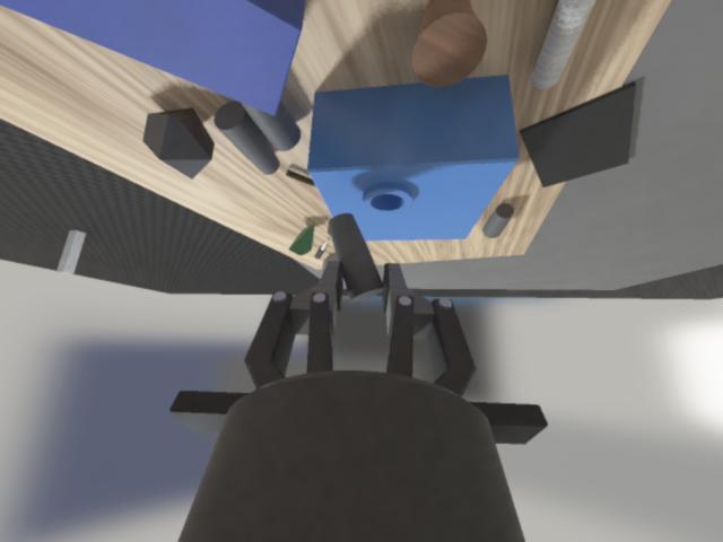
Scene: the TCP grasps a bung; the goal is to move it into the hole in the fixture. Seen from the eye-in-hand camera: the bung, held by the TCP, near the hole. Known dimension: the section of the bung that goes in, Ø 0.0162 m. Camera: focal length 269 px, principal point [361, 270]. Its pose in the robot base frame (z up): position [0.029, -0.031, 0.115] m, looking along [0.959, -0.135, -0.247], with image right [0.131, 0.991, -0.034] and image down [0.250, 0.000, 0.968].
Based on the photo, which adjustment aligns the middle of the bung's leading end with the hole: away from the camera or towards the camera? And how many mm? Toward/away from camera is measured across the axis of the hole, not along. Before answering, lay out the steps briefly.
Tip at [340, 220], hole at [387, 203]
Gap along the axis ≈ 10.0 mm
Pushed straight in, it lands at [341, 202]
Its miss has a component of 1.0 px away from the camera
Scale that way ≈ 0.97 px/mm
Offset = 1.0 / 0.97 = 1.0 mm
Answer: towards, 1.0 mm
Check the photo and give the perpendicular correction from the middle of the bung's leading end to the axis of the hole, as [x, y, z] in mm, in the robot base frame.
[2.1, 23.0, 0.0]
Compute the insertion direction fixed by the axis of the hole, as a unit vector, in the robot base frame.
[0.00, 0.00, -1.00]
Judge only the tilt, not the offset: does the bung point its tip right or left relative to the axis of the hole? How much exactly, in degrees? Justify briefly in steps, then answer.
Tip at [340, 220]
30 mm back along its center line: [360, 275]
If it were straight, that would be at [337, 278]
The difference has a component of 23.1 px right
At about 2.11 px/mm, that's 23.1 / 2.11 = 10.9 mm
Its tail end leans asin(10.9 / 30) = 21° that way, so its tip points left
Answer: left, 21 degrees
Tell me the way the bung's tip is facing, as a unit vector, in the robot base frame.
[-0.03, -0.36, -0.93]
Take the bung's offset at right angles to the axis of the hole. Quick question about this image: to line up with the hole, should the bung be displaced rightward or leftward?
It should be displaced rightward.
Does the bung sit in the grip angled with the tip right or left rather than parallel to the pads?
left
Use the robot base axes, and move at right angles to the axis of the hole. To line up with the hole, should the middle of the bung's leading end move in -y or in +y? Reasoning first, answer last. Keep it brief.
Move right ≈ 23.1 mm, along [0.14, 0.99, 0.00]
Move away from the camera ≈ -1.1 mm, along [0.99, -0.14, 0.00]
y: 23.1 × 0.99 + -1.1 × -0.14 = 23.0 mm
Answer: +y
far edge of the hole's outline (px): [385, 210]
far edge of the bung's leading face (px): [341, 226]
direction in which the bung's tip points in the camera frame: [-0.33, -0.91, 0.25]
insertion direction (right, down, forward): [0.03, -0.97, 0.25]
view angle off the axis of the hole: 61 degrees
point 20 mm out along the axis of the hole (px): [386, 240]
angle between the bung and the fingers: 39 degrees
